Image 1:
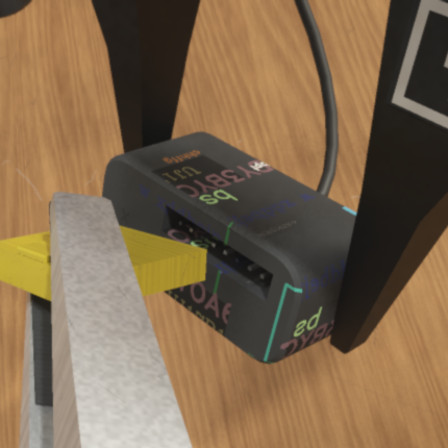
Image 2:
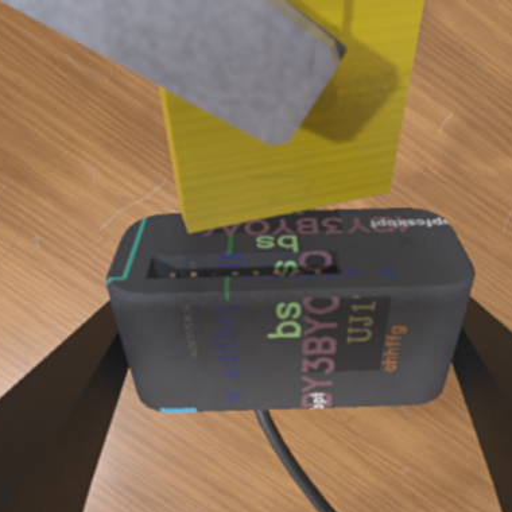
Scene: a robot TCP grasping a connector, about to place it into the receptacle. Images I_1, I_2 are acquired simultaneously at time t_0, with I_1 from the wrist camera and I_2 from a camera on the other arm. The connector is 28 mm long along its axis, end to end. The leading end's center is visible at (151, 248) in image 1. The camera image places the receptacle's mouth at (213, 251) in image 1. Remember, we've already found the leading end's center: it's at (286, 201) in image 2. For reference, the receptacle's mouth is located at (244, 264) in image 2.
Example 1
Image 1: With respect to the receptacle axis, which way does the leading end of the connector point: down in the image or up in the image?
down
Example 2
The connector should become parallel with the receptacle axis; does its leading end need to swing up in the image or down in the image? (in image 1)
up
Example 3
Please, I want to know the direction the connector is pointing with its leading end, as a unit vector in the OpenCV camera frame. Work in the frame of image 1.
[0.82, -0.18, 0.54]
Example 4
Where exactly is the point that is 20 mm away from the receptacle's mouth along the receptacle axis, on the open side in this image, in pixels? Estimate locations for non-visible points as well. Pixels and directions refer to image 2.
(235, 123)
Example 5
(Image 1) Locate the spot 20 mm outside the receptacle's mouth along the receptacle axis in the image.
(131, 283)
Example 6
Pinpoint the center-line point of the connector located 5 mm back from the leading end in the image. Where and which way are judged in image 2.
(286, 167)
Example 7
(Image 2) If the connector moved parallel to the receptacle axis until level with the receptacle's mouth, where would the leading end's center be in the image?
(287, 265)
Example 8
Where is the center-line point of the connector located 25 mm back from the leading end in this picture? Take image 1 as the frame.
(43, 272)
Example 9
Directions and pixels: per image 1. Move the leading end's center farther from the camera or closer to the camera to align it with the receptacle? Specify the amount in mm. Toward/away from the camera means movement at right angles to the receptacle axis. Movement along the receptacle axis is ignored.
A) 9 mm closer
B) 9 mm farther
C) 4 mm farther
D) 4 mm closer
D
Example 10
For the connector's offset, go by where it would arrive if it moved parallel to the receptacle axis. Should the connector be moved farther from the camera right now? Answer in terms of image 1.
No
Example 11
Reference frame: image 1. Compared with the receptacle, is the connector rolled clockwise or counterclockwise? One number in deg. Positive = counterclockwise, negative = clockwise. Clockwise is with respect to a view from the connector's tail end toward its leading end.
+17
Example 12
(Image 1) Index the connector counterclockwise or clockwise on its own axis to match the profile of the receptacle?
clockwise
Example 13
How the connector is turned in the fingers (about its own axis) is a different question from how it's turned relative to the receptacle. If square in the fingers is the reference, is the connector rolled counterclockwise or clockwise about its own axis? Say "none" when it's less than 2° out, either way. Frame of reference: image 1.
counterclockwise
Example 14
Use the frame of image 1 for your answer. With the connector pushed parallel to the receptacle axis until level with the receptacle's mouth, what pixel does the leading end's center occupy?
(191, 234)
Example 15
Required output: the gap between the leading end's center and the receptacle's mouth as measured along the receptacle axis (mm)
10 mm
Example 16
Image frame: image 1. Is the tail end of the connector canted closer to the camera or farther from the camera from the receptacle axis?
closer
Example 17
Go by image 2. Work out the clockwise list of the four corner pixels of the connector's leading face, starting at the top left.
(180, 209), (372, 172), (389, 194), (188, 234)
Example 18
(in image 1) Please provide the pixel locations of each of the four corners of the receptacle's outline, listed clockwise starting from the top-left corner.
(165, 204), (273, 274), (266, 301), (161, 230)
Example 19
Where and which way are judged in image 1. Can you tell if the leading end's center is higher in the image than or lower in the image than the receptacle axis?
higher
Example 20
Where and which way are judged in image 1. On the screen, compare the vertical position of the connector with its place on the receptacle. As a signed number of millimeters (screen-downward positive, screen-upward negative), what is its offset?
-4 mm
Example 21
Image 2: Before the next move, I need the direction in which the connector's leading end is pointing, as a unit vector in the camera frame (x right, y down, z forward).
[0.00, 0.67, 0.74]
